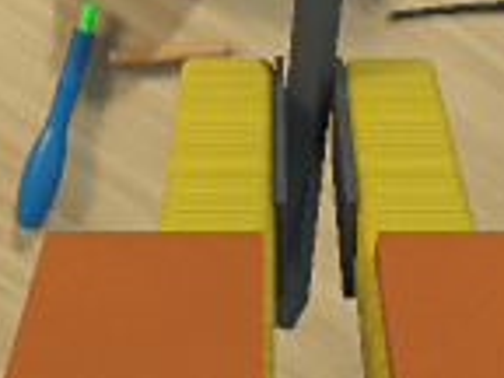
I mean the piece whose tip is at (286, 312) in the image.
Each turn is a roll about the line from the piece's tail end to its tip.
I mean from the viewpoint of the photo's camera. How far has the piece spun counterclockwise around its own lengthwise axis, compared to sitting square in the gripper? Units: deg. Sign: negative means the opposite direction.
-18
